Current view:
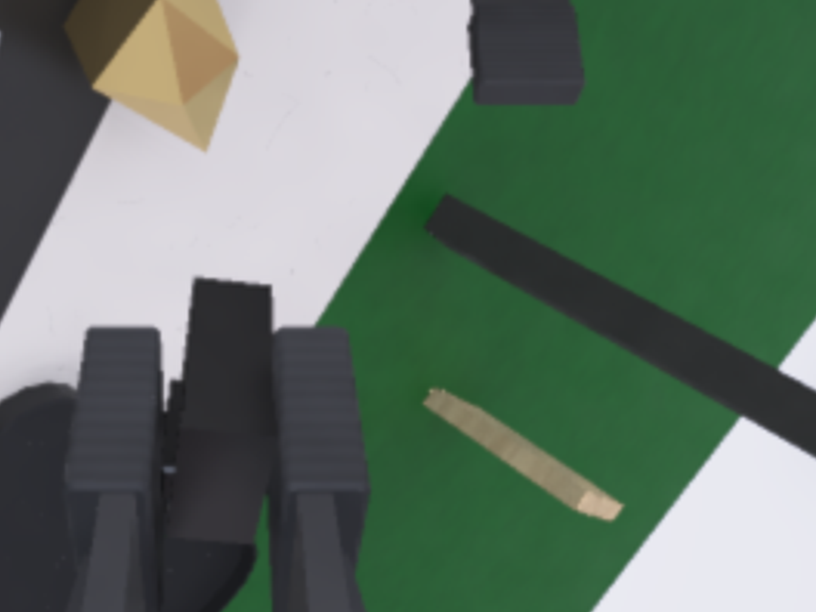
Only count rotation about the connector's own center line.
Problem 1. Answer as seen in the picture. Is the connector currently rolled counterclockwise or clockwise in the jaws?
Clockwise
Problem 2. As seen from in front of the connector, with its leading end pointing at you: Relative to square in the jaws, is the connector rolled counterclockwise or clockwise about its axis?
Counterclockwise
